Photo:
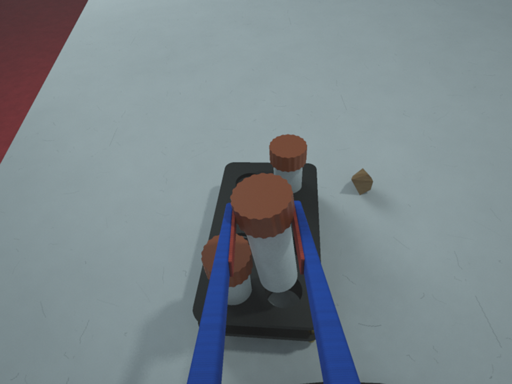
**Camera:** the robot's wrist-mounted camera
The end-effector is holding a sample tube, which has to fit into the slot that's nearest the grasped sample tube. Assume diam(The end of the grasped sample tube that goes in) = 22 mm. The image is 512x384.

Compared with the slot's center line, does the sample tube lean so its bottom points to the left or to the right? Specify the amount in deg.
Right, 5°
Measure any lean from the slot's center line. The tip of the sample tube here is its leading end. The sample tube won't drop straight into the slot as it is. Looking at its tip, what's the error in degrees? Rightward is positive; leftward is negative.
+5°
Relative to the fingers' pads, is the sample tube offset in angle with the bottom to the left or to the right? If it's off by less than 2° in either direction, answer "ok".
Right
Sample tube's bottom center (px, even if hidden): (278, 275)
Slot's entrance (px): (283, 290)
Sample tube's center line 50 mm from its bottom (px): (267, 222)
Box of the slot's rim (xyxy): [265, 273, 302, 308]
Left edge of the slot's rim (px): (265, 290)
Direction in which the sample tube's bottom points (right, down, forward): [0.15, 0.68, 0.71]
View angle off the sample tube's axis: 30°
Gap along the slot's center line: 17.6 mm
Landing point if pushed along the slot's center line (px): (278, 290)
